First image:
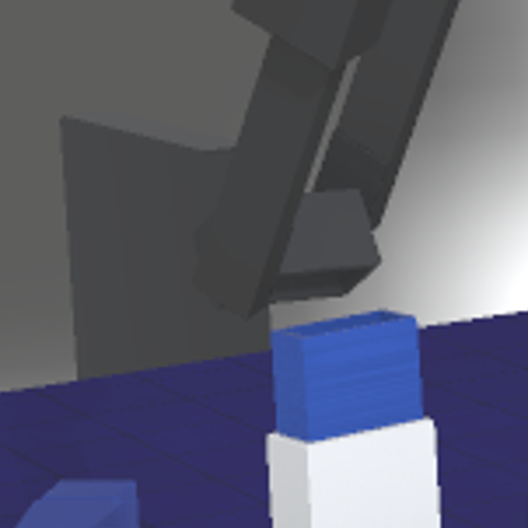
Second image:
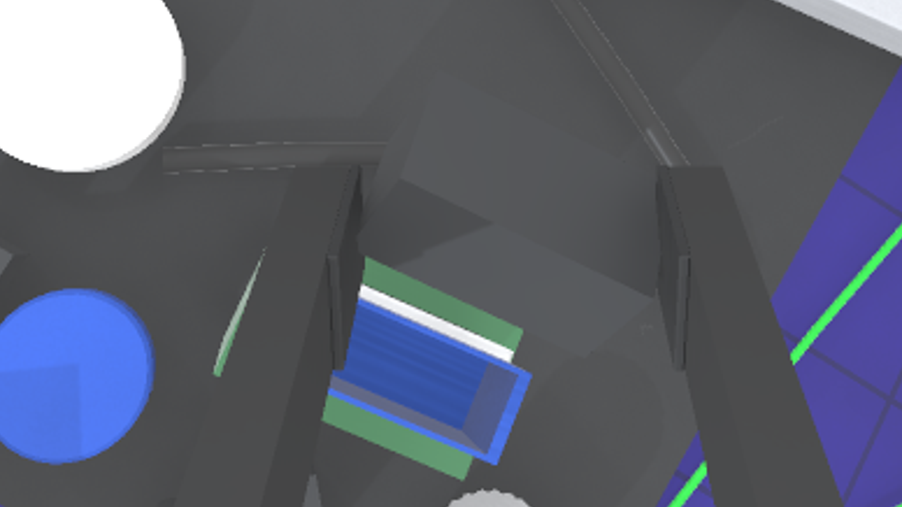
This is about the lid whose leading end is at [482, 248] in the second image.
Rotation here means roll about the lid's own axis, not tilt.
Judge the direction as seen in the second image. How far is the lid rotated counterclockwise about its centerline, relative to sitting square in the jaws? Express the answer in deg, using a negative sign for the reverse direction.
-14
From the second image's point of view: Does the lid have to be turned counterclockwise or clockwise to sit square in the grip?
counterclockwise
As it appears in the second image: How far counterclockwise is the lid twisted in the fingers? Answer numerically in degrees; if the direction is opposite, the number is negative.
-14
